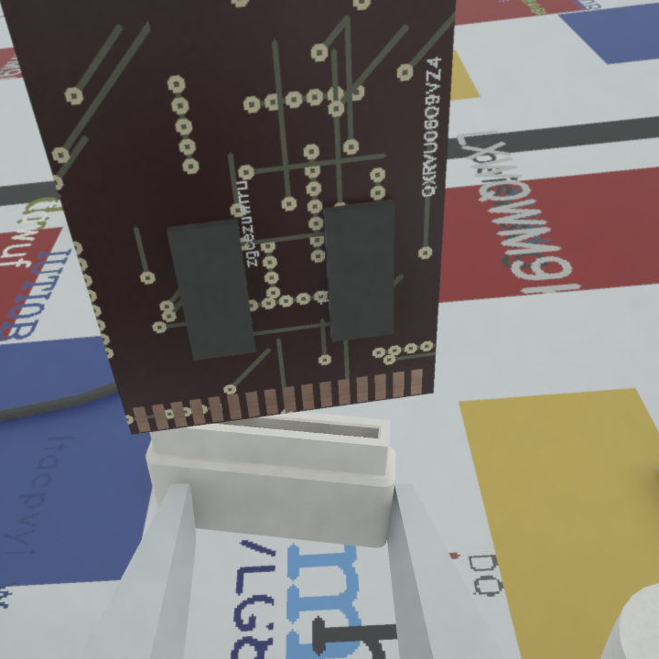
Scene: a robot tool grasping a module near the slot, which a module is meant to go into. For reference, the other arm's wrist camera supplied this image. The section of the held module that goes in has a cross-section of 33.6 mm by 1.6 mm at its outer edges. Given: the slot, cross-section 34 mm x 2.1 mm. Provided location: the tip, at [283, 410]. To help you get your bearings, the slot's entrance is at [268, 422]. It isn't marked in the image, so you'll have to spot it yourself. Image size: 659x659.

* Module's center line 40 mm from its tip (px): [238, 29]
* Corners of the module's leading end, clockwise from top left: [132, 425], [429, 385], [433, 394], [131, 436]
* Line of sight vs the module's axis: 47 degrees
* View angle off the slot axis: 42 degrees
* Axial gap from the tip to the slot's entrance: 24 mm
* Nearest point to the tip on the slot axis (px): [262, 299]
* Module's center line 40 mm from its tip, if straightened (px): [271, 37]
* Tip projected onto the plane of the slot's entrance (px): [287, 534]
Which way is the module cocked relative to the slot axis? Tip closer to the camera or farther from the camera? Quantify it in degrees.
Closer, 4 degrees
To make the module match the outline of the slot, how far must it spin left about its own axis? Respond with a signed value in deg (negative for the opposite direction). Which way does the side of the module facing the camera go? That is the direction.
+14
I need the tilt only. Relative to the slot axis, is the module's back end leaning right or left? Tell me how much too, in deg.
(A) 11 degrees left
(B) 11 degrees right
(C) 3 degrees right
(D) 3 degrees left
D
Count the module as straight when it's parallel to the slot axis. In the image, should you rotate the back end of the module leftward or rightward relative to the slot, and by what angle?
Rightward, 3°
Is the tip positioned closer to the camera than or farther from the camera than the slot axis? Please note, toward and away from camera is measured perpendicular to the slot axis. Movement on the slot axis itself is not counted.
Closer
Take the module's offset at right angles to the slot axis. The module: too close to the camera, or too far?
Too close
